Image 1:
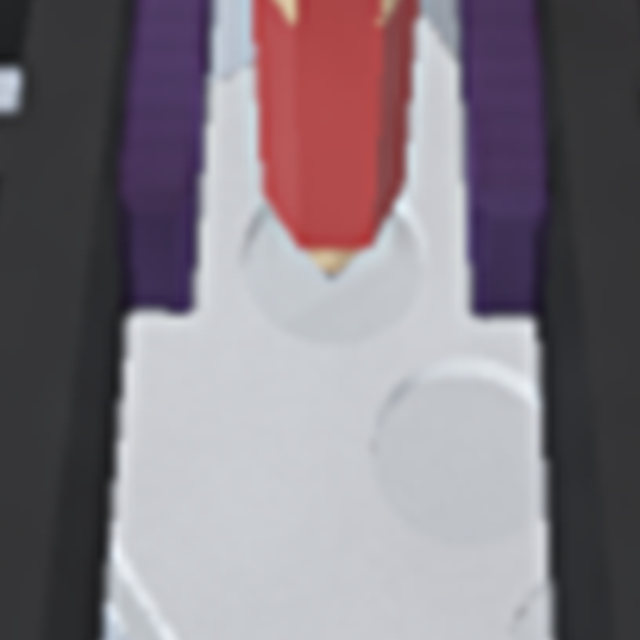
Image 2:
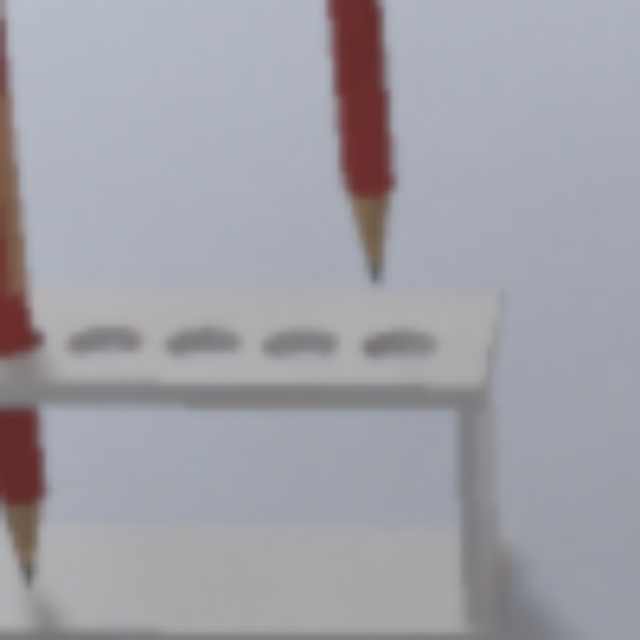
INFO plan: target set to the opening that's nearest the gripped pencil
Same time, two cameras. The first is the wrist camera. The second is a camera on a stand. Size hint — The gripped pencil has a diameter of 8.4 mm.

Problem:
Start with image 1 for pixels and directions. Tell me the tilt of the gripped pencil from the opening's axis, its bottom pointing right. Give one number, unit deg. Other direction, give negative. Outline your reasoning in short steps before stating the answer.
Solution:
Bottom at (332, 271)
30 mm back along its center line: (334, 112)
If it were straight, that would be at (323, 100)
The difference has a component of 10.4 px right
At about 18.55 px/mm, that's 10.4 / 18.55 = 0.6 mm
Its top leans asin(0.6 / 30) = 1° that way, so its bottom points left
Final answer: -1
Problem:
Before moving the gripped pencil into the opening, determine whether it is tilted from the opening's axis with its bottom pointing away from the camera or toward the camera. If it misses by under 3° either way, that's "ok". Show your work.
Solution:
Bottom at (332, 271)
30 mm back along its center line: (334, 112)
If it were straight, that would be at (323, 100)
The difference has a component of 12.3 px toward the camera
At about 17.46 px/mm, that's 12.3 / 17.46 = 0.7 mm
Its top leans asin(0.7 / 30) = 1° that way, so its bottom points away from the camera
Final answer: ok
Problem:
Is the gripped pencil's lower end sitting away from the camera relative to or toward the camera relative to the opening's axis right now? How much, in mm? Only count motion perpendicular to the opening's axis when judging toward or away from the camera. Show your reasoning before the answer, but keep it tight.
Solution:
Image 1: bottom at (332, 271), opening at (334, 255)
Image 2: bottom at (376, 285), opening at (399, 346)
Let g be the gap along the axis, d the offset away from image 1's camera, and s the offset to the right in image 1
s ≈ -0.2 mm
In image 1 it looks -1.0 mm out along the axis: 0.31 g + 0.95 d = -1.0
In image 2 it looks 9.8 mm out along the axis: 0.91 g - 0.26 d - 0.33 s = 9.8
Solving: g = 9.5 mm, d = -4.2 mm
Final answer: 4.2 mm toward
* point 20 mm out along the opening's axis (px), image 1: (329, 151)
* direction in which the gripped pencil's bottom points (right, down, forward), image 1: [0.00, 0.48, 0.87]
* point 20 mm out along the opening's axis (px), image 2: (394, 229)
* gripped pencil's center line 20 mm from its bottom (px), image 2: (367, 167)
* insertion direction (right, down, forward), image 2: [-0.03, 0.90, 0.43]
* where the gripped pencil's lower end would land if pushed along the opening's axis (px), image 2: (379, 340)
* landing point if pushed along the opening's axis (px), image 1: (334, 316)
